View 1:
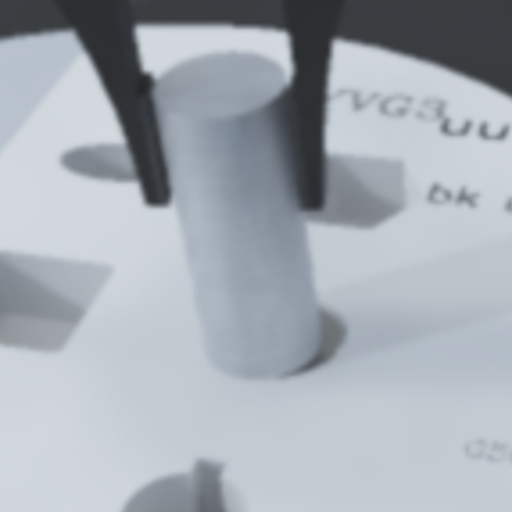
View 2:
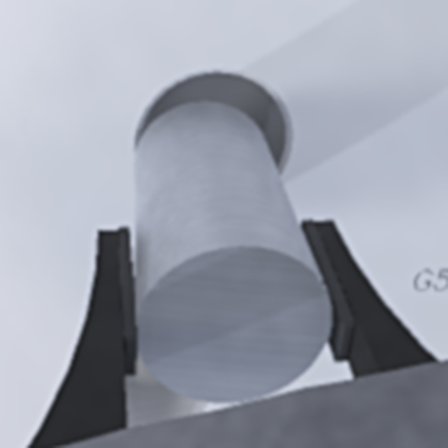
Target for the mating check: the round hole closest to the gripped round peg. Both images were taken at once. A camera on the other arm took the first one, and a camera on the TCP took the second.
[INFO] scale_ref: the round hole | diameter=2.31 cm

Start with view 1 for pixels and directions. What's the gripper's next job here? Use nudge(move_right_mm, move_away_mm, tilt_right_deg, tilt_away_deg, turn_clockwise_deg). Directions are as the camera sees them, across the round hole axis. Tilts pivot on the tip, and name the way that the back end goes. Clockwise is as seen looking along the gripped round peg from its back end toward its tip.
nudge(2.6, 2.7, 2, 0, 0)
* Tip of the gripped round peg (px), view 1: (263, 342)
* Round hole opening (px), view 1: (277, 334)
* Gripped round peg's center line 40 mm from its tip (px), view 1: (228, 139)
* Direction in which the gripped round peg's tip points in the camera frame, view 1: [0.07, 0.70, 0.71]
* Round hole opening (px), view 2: (214, 143)
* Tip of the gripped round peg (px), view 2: (201, 163)
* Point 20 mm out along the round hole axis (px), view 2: (233, 193)
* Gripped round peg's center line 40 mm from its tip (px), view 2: (226, 287)
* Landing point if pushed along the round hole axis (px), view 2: (200, 162)
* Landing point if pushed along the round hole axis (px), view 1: (263, 345)
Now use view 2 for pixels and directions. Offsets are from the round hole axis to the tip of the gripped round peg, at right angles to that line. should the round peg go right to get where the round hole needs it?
yes
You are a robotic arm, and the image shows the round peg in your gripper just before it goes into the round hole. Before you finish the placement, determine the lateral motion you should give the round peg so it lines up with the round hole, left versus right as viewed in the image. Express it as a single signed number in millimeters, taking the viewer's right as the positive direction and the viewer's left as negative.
+2.9 mm
